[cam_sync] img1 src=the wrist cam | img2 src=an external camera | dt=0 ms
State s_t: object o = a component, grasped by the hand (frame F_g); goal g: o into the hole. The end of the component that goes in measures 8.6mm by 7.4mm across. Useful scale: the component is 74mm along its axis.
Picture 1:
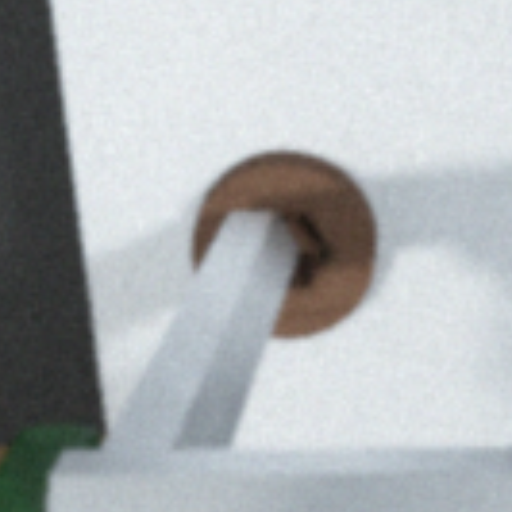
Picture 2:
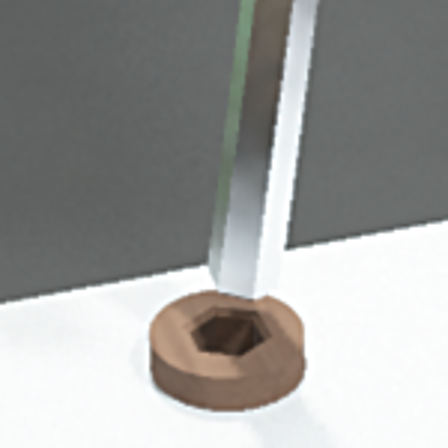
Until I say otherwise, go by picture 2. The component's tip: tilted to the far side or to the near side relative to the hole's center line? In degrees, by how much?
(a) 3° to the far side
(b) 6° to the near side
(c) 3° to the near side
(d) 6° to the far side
c
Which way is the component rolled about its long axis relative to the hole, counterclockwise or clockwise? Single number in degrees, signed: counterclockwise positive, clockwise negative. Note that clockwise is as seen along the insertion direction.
0
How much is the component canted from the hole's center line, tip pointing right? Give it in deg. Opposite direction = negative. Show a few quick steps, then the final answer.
Tip at (242, 283)
30 mm back along its center line: (272, 53)
If it were straight, that would be at (232, 57)
The difference has a component of 40.3 px right
At about 8.91 px/mm, that's 40.3 / 8.91 = 4.5 mm
Its tail end leans asin(4.5 / 30) = 9° that way, so its tip points left
So: -9
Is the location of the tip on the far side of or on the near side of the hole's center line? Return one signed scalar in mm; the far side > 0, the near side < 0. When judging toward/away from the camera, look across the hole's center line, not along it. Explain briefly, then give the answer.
Picture 2: tip at (242, 283), hole at (226, 331)
Picture 1: tip at (256, 248), hole at (283, 255)
Let g be the gap along the axis, d the offset away from picture 2's camera, and s the offset to the right in picture 2
s ≈ 2.0 mm
In picture 2 it looks 5.4 mm out along the axis: 0.83 g + 0.56 d = 5.4
In picture 1 it looks -2.7 mm across the axis (right is positive): -1.0 d + 0.03 s = -2.7
Solving: g = 4.6 mm, d = 2.8 mm
So: +2.8
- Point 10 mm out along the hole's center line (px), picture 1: (274, 296)
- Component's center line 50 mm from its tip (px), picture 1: (181, 415)
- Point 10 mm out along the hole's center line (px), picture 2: (223, 258)
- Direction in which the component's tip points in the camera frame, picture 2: [-0.07, 0.93, 0.35]
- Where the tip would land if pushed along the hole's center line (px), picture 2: (243, 317)
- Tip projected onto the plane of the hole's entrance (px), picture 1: (260, 230)
